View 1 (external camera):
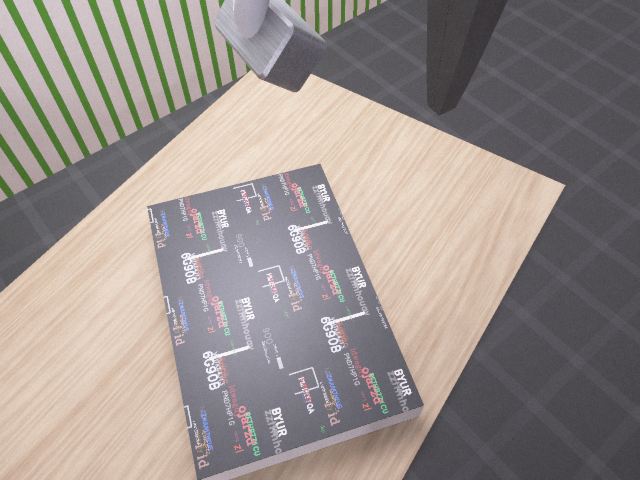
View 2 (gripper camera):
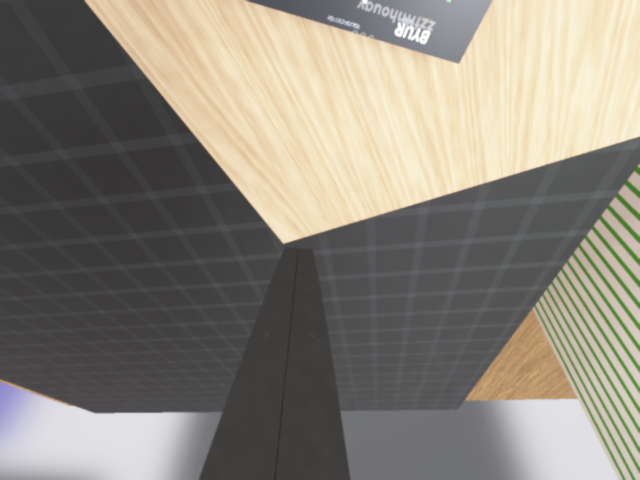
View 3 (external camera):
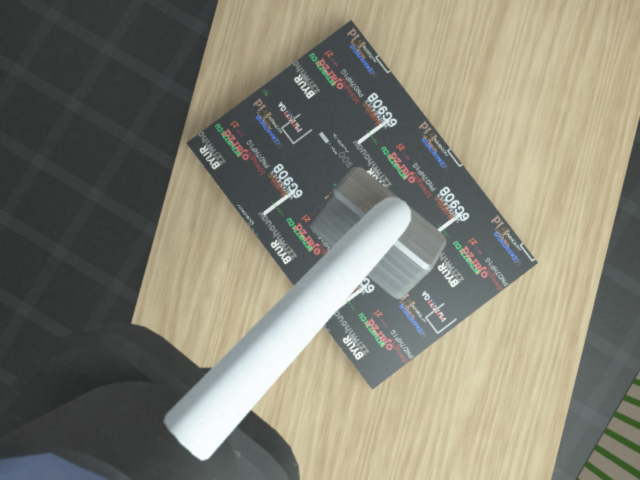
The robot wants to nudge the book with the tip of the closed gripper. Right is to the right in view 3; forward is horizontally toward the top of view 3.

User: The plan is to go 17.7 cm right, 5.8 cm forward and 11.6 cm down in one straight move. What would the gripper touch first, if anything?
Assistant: The book
